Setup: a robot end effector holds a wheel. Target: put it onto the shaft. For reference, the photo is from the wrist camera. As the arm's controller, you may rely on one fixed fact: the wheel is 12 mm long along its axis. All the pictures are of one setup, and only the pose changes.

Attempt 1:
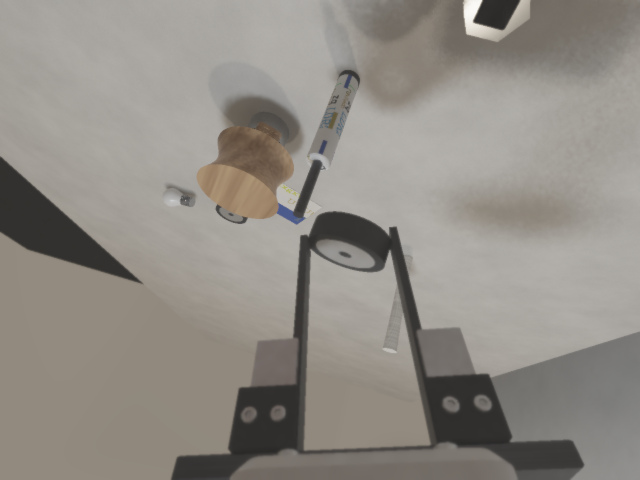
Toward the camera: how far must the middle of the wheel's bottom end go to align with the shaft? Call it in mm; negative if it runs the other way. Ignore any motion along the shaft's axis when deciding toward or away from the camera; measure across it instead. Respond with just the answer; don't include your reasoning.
-8.5

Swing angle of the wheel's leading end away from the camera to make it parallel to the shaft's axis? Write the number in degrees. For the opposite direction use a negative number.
7
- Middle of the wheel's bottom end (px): (353, 231)
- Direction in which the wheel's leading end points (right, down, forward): [0.34, -0.87, 0.36]
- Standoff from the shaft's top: 4.2 mm

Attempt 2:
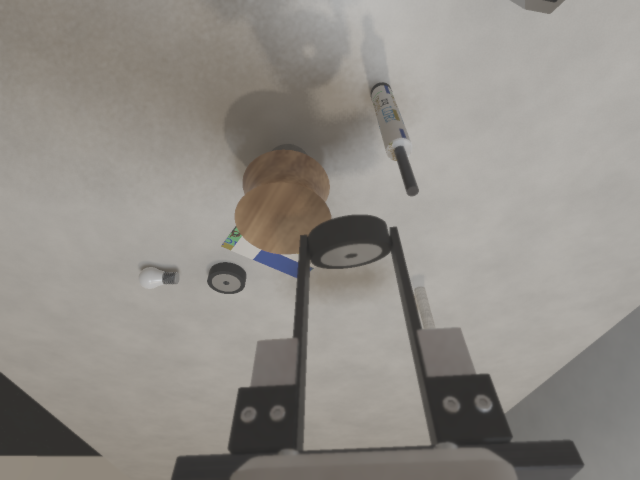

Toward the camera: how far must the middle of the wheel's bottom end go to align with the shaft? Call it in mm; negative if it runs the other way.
9.1

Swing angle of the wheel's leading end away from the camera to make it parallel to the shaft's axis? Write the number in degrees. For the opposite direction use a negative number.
23
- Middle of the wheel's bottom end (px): (347, 231)
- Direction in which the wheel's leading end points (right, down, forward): [-0.13, -0.92, 0.38]
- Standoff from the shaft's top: 6.9 mm

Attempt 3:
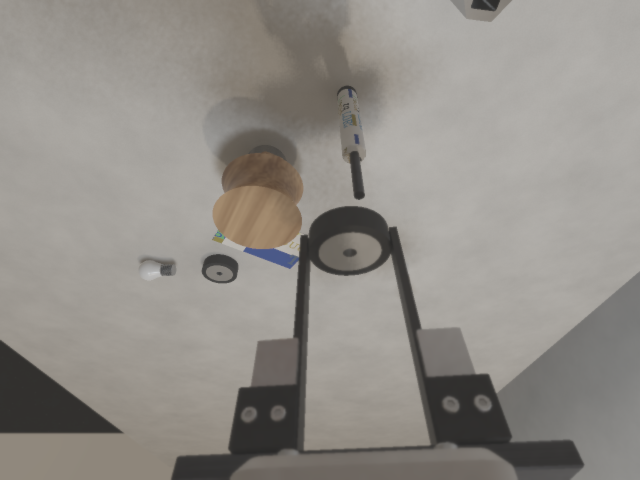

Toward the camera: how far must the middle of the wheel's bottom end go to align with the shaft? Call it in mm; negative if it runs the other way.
4.1

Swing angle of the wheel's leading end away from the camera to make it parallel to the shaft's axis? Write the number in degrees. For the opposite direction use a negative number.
3
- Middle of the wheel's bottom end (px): (348, 232)
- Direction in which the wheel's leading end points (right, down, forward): [-0.02, -0.77, 0.64]
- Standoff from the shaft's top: 19.2 mm

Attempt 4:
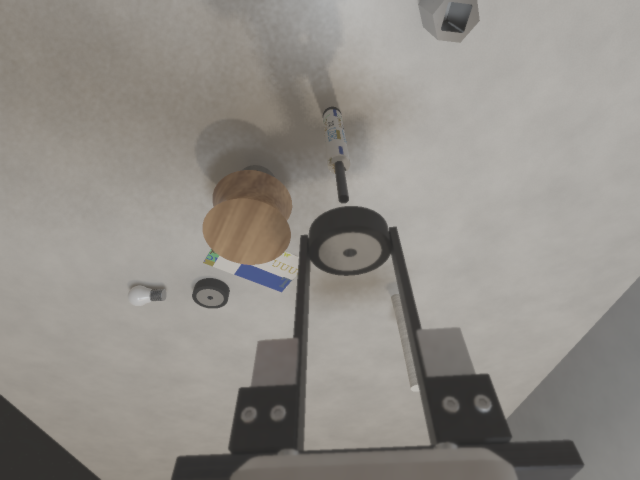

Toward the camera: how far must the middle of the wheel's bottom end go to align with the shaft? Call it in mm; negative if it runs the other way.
2.3

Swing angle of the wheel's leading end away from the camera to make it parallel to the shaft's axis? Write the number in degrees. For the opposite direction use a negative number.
9
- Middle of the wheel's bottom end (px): (348, 232)
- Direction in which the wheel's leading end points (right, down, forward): [-0.02, -0.77, 0.64]
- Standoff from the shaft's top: 22.4 mm

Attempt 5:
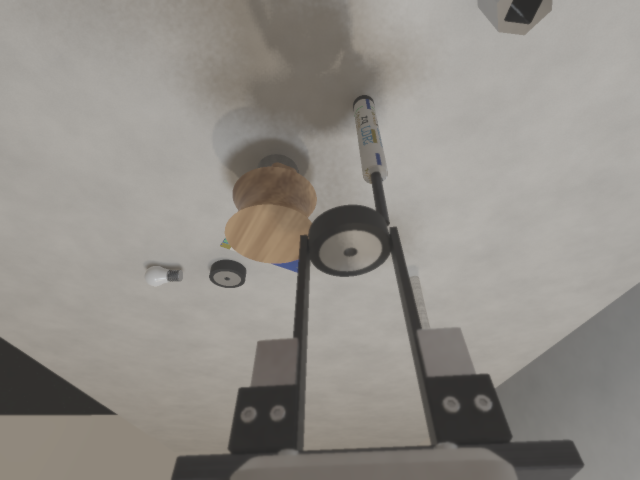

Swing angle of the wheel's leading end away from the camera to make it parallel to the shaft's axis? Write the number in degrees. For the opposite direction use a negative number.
-2
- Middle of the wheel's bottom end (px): (347, 232)
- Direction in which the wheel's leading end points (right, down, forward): [-0.07, -0.74, 0.67]
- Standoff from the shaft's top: 3.7 mm

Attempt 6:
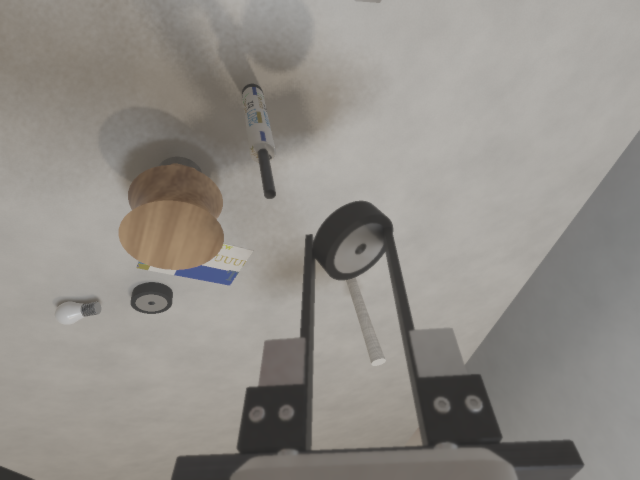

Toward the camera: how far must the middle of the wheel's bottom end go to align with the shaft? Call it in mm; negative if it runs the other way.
19.4
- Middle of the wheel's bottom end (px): (345, 233)
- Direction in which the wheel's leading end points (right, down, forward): [-0.52, -0.58, 0.62]
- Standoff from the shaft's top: 16.7 mm

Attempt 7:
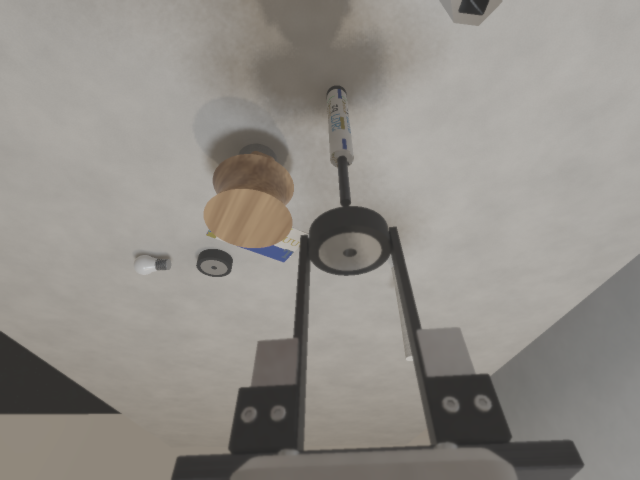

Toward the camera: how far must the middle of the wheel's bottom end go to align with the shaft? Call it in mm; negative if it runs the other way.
0.0

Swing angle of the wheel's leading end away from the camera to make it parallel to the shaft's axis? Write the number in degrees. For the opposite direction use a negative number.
0
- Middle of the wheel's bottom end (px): (348, 232)
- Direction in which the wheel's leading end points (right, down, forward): [-0.02, -0.77, 0.64]
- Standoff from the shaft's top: 18.8 mm

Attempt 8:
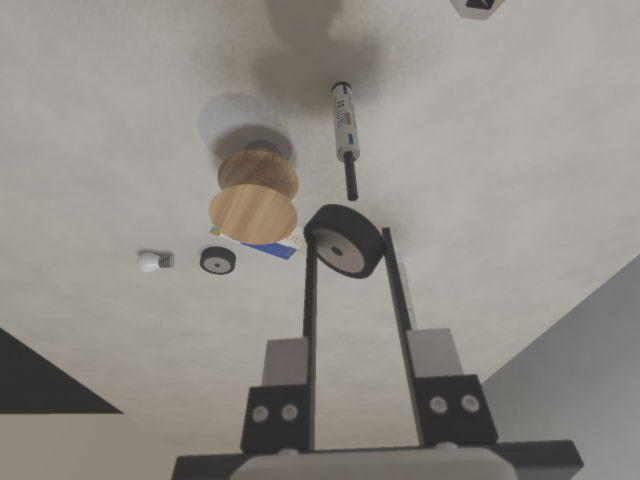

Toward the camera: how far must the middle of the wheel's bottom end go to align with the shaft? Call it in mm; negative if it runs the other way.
1.3
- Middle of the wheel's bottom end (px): (350, 233)
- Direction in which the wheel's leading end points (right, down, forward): [0.54, -0.69, 0.48]
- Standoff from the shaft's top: 21.1 mm
